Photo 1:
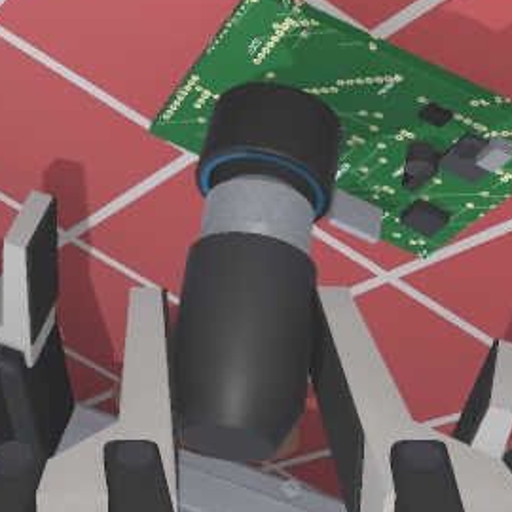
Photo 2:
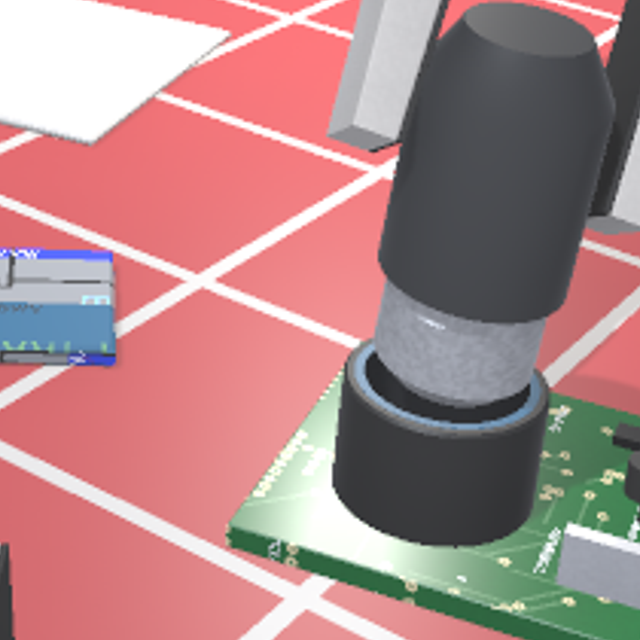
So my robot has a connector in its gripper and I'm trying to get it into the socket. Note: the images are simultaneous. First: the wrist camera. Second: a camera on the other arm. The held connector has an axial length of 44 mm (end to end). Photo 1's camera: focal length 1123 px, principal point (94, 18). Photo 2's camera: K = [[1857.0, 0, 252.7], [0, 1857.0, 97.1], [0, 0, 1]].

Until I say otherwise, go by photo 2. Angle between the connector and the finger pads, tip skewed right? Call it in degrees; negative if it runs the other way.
11
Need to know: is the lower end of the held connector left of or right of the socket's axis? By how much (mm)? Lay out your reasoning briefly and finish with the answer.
Tip at (448, 373), socket at (447, 378)
Gap along the axis ≈ 0.7 mm
Pushed straight in, it lands at (447, 378)
Its miss has a component of 0.5 px right
Scale that way ≈ 8.62 px/mm
Offset = 0.5 / 8.62 = 0.1 mm
Final answer: Right, 0.1 mm
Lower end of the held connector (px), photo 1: (261, 195)
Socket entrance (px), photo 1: (261, 191)
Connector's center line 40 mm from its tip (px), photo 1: (231, 416)
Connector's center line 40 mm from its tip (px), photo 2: (521, 64)
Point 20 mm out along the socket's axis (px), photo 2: (468, 225)
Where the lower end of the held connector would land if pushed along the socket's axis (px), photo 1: (261, 191)
